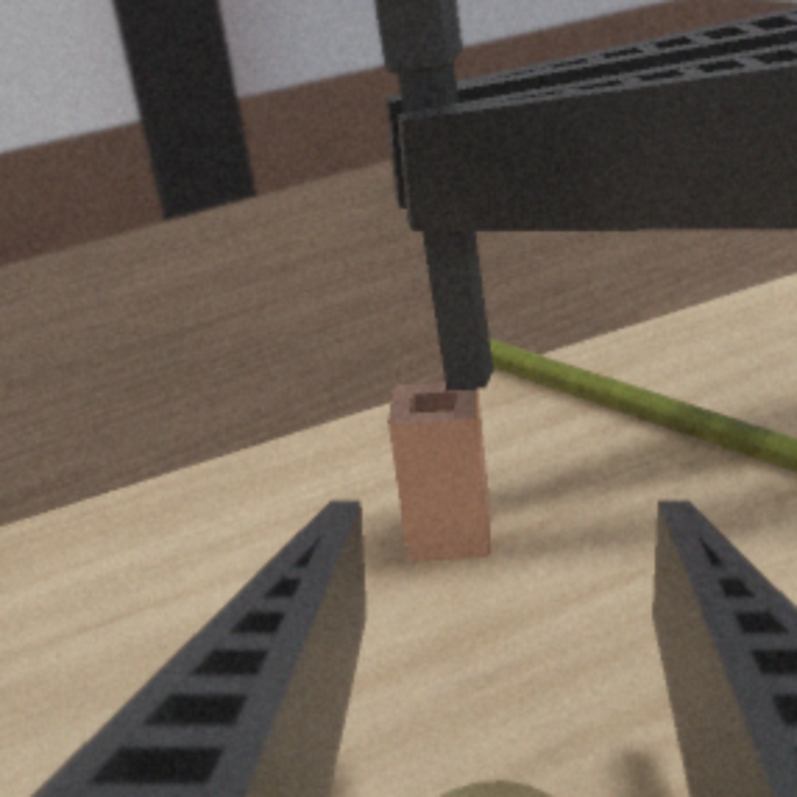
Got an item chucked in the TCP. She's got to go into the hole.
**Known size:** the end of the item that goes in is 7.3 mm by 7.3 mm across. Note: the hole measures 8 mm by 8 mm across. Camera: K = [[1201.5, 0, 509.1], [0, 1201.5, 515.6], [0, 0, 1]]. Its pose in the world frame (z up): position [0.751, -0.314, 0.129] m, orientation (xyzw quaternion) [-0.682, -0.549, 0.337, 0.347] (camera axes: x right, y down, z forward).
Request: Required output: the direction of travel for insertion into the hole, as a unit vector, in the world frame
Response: [0.00, 0.00, -1.00]

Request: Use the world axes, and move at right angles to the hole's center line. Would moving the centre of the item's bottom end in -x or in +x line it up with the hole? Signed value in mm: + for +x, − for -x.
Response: -1.2

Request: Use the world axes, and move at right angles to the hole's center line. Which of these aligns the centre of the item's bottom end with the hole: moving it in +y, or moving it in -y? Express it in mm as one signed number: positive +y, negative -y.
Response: -7.1

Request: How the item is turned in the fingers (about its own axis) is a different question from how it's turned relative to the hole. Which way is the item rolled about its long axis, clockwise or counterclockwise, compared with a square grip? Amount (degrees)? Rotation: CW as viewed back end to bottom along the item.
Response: Unclear from this view: somewhere between 51° clockwise and 18° clockwise. A closer look or another angle would help.

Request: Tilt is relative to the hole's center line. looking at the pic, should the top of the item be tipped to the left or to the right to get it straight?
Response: right

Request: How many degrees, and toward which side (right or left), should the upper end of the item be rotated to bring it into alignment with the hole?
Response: 2° to the right

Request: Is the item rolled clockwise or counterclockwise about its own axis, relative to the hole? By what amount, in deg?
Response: Unclear from this view: somewhere between 29° clockwise and 4° counterclockwise. I'd look again from closer, or from another side.

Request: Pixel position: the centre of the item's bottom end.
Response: [470, 380]

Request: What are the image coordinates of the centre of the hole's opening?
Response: [433, 401]

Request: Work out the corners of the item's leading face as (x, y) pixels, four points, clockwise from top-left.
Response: [455, 371], [493, 370], [485, 389], [446, 389]

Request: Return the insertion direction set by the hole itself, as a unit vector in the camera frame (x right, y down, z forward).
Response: [0.08, 0.84, 0.53]

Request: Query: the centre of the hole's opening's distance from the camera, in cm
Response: 22.3 cm

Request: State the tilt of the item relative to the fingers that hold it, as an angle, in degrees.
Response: 94°

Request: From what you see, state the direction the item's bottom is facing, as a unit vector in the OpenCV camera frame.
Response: [0.11, 0.83, 0.54]

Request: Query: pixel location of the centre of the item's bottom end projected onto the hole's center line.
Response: [431, 383]

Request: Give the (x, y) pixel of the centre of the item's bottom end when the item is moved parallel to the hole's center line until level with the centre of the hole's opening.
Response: [472, 398]
